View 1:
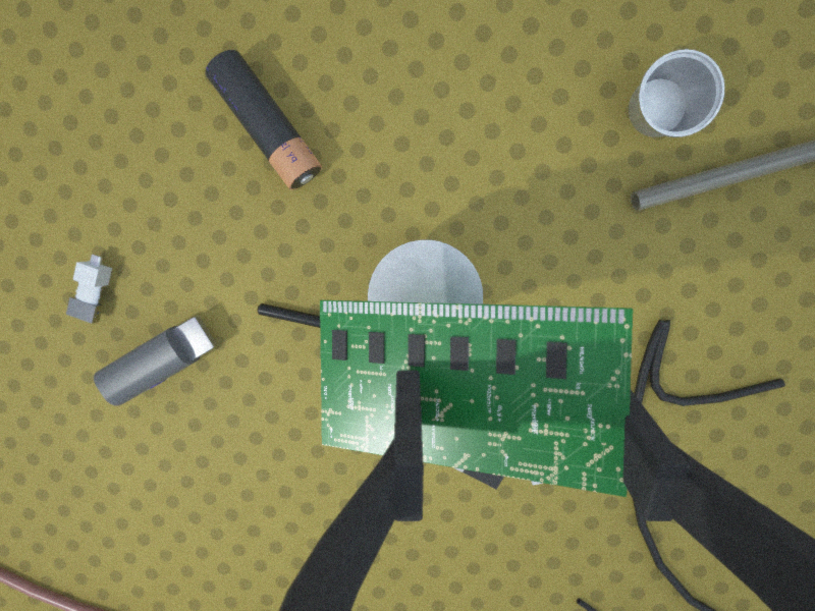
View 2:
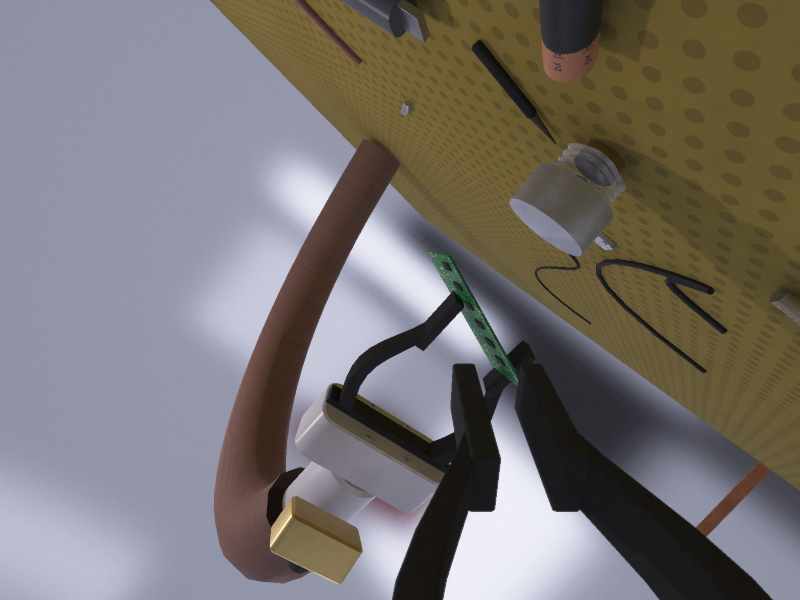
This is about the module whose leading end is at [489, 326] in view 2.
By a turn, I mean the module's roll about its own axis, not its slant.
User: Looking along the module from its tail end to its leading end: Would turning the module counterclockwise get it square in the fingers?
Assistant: No
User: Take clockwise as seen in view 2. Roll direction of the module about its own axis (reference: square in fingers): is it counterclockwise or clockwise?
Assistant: Clockwise
